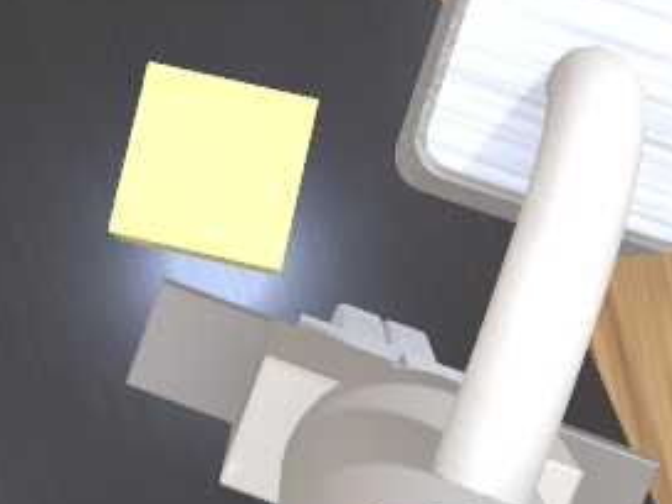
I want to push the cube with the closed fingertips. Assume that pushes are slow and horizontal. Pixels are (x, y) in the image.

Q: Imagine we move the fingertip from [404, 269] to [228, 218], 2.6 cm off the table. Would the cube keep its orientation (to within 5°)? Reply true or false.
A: false
